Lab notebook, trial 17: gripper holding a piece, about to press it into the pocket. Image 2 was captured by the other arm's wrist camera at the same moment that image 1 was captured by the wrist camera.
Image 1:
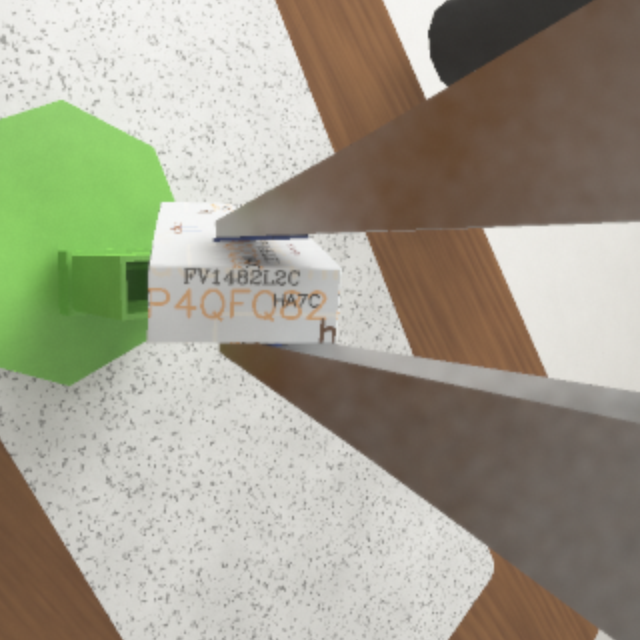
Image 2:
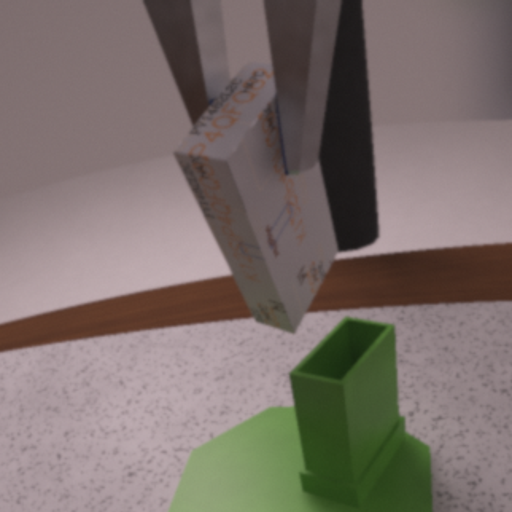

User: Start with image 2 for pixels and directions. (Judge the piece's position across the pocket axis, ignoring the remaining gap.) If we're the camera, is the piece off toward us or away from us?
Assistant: away from us
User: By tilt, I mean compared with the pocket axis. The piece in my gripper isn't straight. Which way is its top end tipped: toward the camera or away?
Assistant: Toward the camera.
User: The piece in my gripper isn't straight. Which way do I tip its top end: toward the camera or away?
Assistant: Away from the camera.
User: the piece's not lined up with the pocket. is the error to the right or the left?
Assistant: to the left
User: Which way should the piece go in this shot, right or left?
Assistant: It should go right.
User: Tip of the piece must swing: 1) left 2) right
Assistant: 1
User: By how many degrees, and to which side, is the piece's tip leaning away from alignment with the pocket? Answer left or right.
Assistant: 5 degrees, right
